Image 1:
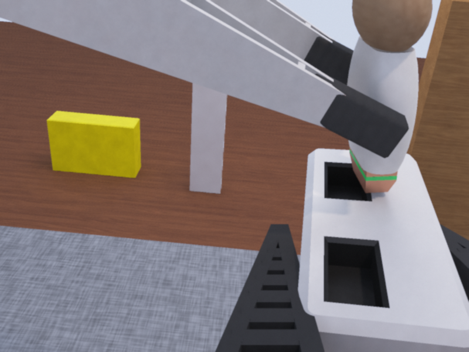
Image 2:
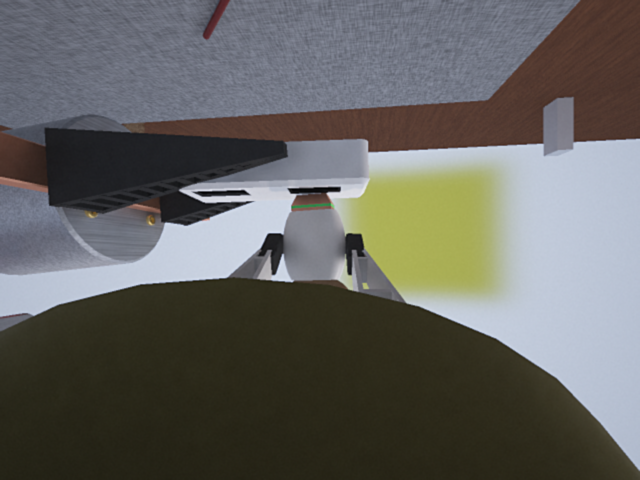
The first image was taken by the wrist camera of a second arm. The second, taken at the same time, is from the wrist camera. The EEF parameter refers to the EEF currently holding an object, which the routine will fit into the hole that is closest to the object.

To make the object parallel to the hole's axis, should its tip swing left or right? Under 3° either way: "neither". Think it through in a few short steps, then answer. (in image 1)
Tip at (369, 180)
30 mm back along its center line: (383, 61)
If it were straight, that would be at (385, 61)
The difference has a component of 2.2 px left
At about 4.67 px/mm, that's 2.2 / 4.67 = 0.5 mm
Its tail end leans asin(0.5 / 30) = 1° that way, so its tip points right
Answer: neither
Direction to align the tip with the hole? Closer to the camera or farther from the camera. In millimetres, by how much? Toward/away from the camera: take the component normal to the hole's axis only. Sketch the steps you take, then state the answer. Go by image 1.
Image 1: tip at (369, 180), hole at (346, 180)
Image 2: tip at (312, 195), hole at (314, 190)
Let g be the gap along the axis, d the offset away from image 1's camera, and s the offset to the right in image 1
s ≈ 5.7 mm
In image 1 it looks 0.4 mm out along the axis: 0.89 g + 0.46 d - 0.01 s = 0.4
In image 2 it looks -0.9 mm across the axis (right is positive): 1.0 d - 0.06 s = -0.9
Solving: g = 0.8 mm, d = -0.6 mm
Answer: Farther, 0.6 mm
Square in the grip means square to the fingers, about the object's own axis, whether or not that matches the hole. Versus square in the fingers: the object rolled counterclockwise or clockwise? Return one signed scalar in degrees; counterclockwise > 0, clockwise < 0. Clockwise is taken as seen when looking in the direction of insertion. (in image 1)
+11
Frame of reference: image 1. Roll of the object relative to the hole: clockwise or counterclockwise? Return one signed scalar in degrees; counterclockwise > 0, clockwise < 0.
+11
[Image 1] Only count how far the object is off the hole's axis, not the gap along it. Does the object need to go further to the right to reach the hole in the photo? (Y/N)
N
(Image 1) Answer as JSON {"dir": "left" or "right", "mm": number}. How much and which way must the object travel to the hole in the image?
{"dir": "left", "mm": 5.7}
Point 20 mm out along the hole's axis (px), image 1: (354, 105)
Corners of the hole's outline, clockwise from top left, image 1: (327, 163), (363, 165), (368, 199), (327, 196)
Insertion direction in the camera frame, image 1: [0.01, 0.89, 0.47]
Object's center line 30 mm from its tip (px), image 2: (314, 269)
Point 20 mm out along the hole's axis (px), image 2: (316, 241)
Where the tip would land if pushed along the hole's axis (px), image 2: (312, 193)
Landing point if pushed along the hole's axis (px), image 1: (369, 183)
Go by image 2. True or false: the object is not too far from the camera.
False
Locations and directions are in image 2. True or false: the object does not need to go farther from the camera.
True
